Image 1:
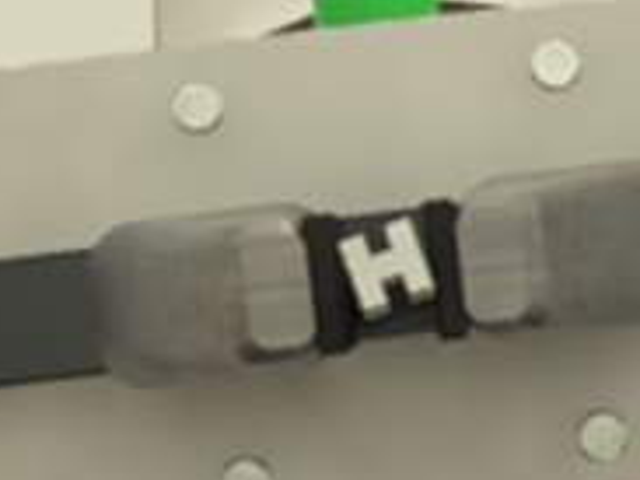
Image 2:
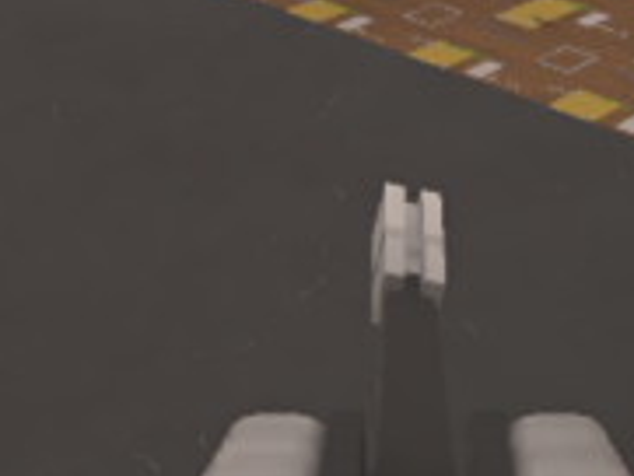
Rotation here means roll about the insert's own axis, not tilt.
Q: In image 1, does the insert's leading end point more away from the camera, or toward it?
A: toward
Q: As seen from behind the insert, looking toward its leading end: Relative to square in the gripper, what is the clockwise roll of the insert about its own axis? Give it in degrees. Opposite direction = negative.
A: 13
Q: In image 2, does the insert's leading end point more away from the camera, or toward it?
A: away
